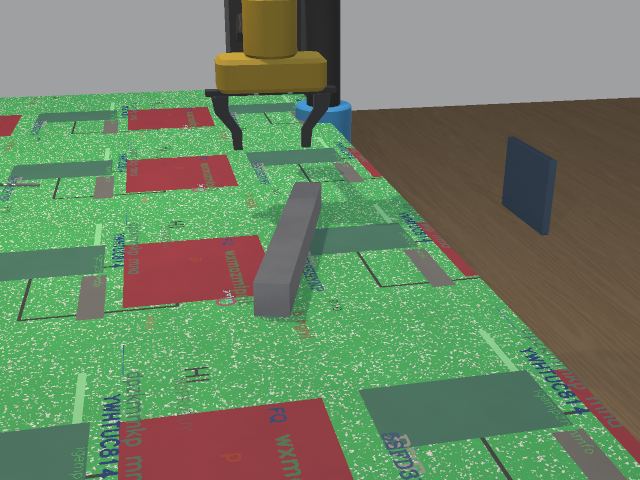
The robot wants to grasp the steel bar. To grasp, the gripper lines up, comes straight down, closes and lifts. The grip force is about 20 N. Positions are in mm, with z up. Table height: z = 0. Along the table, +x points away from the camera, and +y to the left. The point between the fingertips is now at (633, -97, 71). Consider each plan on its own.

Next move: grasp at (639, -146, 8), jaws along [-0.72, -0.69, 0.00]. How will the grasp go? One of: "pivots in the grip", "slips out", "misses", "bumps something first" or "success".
slips out

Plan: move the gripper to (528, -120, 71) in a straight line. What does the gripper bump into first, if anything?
Nothing

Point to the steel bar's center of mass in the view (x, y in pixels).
(292, 239)
